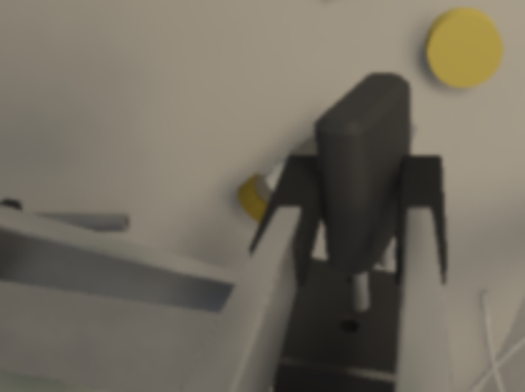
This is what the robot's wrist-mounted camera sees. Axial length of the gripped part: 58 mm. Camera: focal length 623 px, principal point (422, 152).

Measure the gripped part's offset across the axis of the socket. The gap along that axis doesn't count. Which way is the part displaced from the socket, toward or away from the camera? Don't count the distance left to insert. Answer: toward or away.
away
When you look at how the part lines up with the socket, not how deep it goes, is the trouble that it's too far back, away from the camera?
Yes
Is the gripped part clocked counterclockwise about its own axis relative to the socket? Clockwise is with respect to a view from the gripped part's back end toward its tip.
no
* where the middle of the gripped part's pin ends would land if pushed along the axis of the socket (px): (371, 295)
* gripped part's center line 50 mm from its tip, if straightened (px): (410, 130)
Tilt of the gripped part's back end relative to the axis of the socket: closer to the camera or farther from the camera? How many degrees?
closer, 1 degree
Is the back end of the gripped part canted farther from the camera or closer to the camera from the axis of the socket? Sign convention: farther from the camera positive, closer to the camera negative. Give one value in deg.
-1
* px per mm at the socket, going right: 3.6
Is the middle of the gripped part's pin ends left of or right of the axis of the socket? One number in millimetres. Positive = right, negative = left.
5
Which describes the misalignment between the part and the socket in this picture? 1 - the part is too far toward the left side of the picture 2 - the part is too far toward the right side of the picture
2
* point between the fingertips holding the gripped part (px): (365, 172)
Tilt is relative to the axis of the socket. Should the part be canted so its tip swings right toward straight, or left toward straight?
Left
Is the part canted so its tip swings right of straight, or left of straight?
Right
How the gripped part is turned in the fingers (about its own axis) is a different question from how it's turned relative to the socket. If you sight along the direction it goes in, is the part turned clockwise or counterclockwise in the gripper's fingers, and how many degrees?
Clockwise, 18 degrees
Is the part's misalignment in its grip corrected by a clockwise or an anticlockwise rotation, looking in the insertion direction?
Anticlockwise
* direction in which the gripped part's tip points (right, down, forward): [0.00, 0.88, 0.47]
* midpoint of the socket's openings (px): (352, 300)
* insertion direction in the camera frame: [-0.22, 0.86, 0.45]
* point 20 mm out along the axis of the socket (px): (365, 243)
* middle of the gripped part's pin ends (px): (374, 284)
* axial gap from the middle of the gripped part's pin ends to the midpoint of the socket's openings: 4 mm
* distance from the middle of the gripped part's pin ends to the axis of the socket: 6 mm
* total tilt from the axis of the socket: 12 degrees
